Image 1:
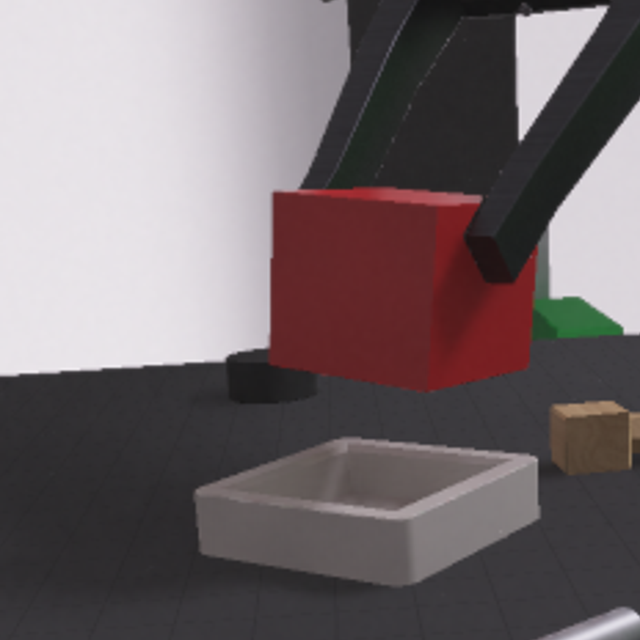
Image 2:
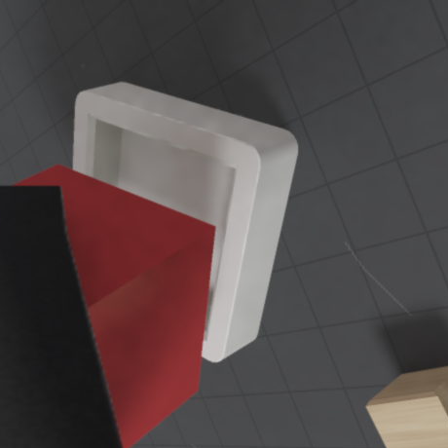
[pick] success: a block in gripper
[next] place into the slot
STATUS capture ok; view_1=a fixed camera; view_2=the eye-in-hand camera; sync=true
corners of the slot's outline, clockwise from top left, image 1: (229, 487), (347, 444), (503, 460), (393, 508)
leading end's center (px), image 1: (400, 367)
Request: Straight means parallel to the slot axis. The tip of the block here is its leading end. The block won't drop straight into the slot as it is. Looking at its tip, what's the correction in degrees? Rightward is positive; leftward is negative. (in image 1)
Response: +6°
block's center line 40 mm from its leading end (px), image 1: (407, 227)
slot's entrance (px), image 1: (368, 473)
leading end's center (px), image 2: (128, 275)
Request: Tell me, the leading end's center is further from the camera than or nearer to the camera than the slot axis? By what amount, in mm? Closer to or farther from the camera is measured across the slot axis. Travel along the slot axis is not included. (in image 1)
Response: further, 14.9 mm
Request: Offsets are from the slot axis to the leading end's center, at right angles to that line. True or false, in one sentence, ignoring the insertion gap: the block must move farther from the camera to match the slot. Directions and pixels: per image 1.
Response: False, it must not move farther from the camera.
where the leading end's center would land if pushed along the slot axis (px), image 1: (406, 459)
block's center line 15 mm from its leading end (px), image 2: (92, 298)
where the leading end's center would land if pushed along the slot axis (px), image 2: (190, 247)
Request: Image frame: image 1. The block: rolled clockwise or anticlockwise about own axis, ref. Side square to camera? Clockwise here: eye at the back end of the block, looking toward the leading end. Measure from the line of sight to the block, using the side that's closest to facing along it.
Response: clockwise
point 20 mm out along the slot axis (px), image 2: (102, 242)
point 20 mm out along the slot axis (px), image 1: (364, 405)
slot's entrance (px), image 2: (146, 224)
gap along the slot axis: 27.8 mm
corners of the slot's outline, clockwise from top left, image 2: (91, 119), (230, 170), (202, 333), (84, 265)
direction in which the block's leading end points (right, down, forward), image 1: [-0.04, 0.95, 0.32]
